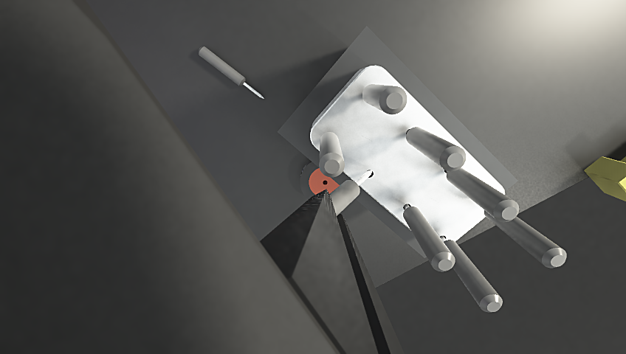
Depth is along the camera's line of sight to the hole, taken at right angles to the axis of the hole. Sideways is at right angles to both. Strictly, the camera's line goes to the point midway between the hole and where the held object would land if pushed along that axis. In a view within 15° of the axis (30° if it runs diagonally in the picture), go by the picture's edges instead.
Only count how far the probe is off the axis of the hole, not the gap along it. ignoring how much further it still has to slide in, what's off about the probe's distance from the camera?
it's too close
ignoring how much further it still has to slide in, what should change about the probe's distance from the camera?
make it farther
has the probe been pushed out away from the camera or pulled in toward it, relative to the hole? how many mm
pulled in toward the camera, 2 mm
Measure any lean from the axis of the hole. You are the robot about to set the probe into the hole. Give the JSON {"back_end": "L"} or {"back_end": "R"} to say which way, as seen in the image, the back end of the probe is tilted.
{"back_end": "L"}
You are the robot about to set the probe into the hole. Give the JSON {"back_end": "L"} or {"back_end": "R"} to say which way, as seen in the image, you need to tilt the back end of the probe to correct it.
{"back_end": "R"}
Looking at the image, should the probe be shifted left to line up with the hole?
Yes
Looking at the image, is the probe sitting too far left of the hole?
No
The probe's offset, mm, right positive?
2 mm
